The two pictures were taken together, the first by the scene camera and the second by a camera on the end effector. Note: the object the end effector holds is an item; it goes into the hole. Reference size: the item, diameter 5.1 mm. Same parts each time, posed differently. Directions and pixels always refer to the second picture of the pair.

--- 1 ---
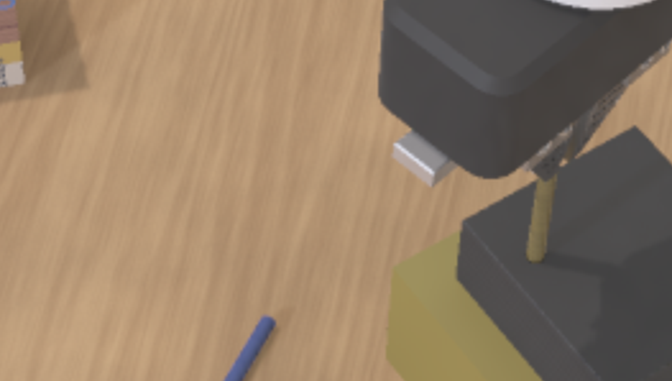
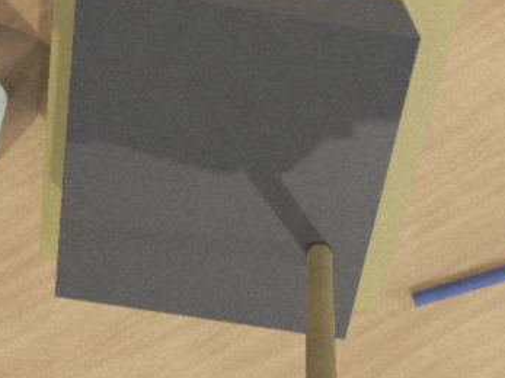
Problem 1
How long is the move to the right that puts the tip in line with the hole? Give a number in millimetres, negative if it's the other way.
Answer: 0.0
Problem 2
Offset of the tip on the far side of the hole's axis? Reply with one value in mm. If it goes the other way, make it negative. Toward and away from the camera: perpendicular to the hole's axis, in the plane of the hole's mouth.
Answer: 0.0
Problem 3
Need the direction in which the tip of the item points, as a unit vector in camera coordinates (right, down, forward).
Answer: [-0.01, -0.35, 0.94]

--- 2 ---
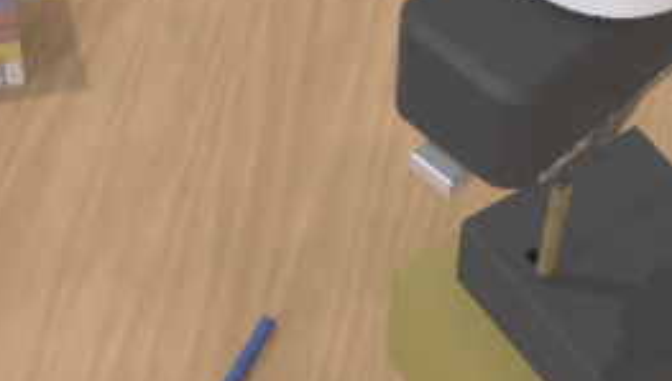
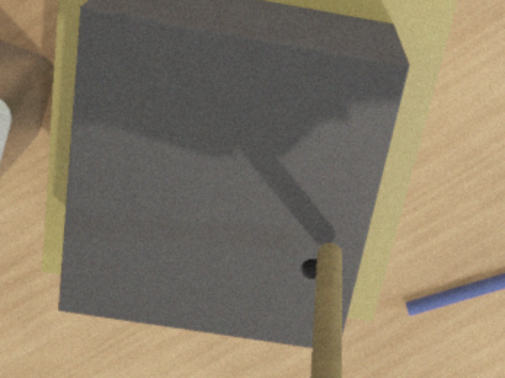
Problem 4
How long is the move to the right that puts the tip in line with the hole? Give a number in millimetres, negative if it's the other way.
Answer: -3.6
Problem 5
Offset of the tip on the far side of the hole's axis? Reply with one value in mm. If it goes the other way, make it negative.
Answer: -6.8
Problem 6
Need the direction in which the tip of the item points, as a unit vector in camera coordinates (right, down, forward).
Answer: [0.03, -0.35, 0.94]

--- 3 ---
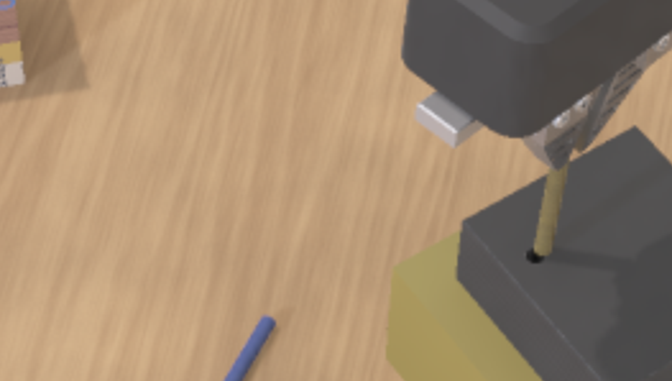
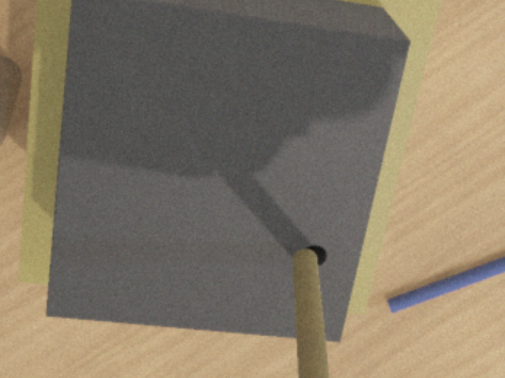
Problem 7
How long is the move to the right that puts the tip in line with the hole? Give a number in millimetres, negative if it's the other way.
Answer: 2.1
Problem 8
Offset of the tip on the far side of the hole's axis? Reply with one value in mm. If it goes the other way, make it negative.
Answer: -1.0
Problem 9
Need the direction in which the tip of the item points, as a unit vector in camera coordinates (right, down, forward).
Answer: [-0.06, -0.32, 0.95]

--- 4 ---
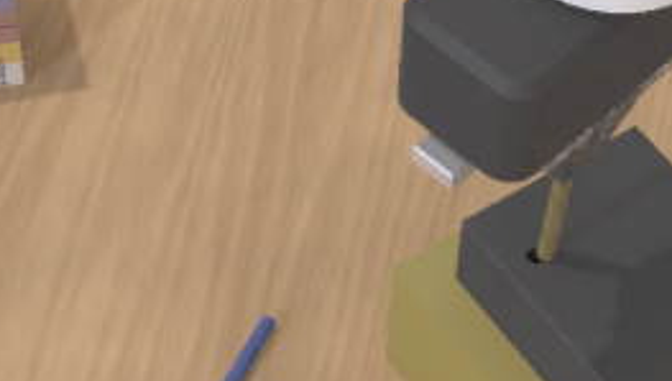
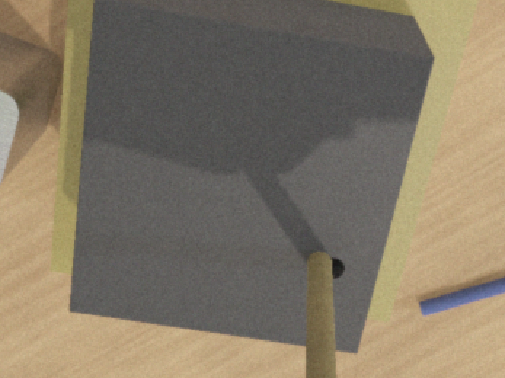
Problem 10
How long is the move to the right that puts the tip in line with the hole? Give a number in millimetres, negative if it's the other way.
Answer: 2.6
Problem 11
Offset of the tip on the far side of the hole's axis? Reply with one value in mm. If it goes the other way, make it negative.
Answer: -1.8
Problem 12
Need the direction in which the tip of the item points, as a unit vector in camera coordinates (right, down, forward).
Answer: [-0.01, -0.31, 0.95]

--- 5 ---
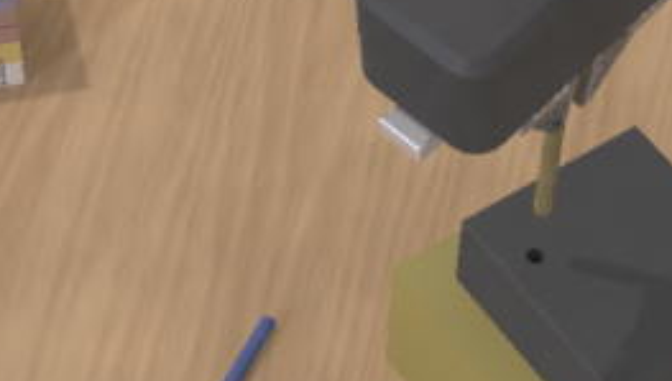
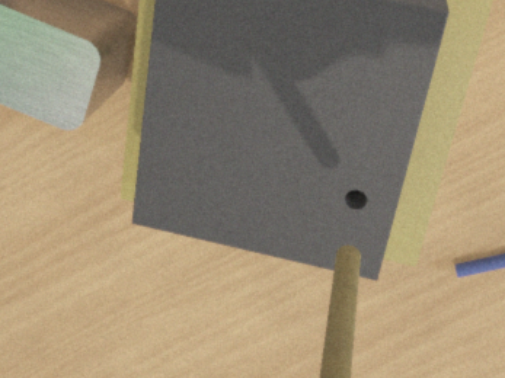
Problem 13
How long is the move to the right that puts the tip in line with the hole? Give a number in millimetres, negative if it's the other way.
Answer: 0.0
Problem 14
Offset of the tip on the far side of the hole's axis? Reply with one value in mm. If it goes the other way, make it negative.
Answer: 0.0
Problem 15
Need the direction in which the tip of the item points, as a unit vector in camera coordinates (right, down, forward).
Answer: [0.11, -0.34, 0.93]
